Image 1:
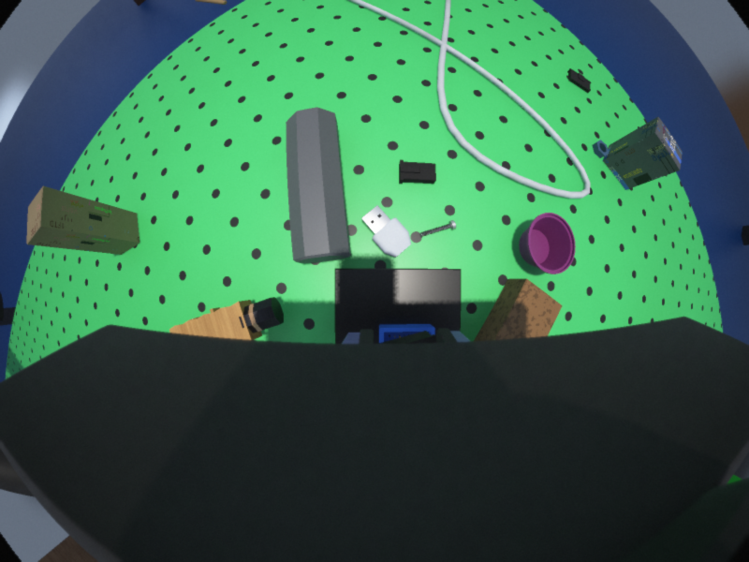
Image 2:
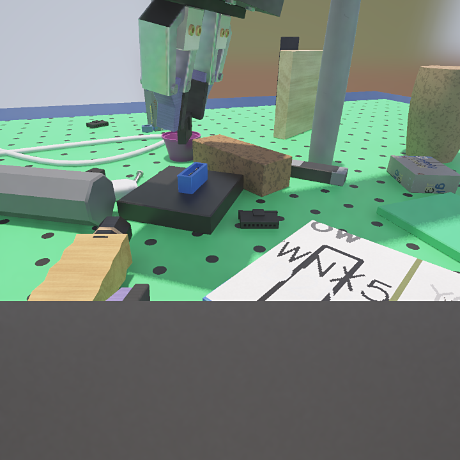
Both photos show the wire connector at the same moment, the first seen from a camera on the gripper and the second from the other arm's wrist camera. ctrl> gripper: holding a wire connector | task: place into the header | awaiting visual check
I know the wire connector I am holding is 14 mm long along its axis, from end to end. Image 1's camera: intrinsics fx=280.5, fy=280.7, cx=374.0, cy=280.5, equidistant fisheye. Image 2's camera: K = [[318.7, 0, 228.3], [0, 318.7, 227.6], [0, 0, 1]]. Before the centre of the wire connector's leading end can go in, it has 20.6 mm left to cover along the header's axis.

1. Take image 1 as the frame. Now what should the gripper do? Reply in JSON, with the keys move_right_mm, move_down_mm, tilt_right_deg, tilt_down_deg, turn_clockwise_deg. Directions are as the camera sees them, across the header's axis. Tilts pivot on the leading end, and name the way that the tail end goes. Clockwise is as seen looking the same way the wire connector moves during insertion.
{"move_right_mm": 4.9, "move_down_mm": 1.8, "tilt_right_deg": 0, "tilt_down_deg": 0, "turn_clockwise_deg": 15}

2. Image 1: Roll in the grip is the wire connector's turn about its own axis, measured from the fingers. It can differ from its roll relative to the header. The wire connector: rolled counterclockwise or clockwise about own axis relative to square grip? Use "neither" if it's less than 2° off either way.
counterclockwise
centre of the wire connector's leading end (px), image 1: (401, 342)
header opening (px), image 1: (407, 337)
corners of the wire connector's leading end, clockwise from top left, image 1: (373, 344), (426, 330), (429, 341), (376, 355)
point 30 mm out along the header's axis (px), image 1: (416, 352)
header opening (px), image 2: (193, 169)
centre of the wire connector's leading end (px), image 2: (185, 139)
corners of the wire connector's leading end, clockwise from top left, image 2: (184, 134), (192, 134), (186, 144), (177, 144)
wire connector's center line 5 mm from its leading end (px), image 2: (185, 131)
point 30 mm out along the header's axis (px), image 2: (190, 122)
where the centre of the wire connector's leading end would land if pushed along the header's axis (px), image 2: (187, 171)
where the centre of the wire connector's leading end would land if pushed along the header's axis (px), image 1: (397, 333)

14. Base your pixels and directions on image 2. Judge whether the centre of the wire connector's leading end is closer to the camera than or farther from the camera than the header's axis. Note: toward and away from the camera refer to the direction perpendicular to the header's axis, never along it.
closer

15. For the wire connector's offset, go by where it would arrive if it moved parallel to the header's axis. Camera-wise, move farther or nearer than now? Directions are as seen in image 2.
Farther
